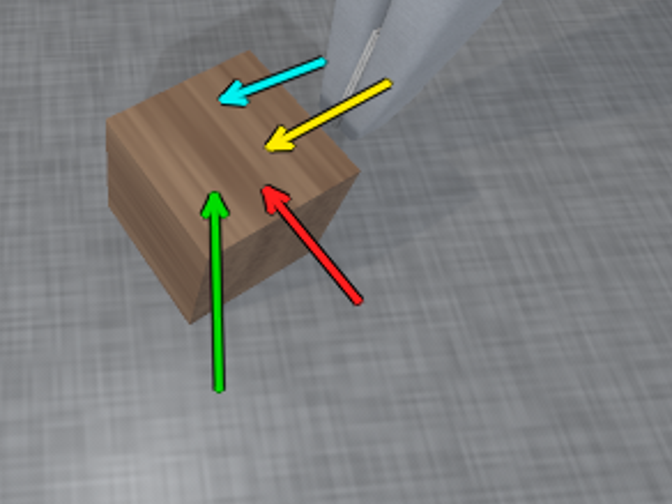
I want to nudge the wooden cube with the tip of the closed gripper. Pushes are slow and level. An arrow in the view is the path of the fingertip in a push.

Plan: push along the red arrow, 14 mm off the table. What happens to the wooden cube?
It slides, and turns counterclockwise by about 35° (seen from above).
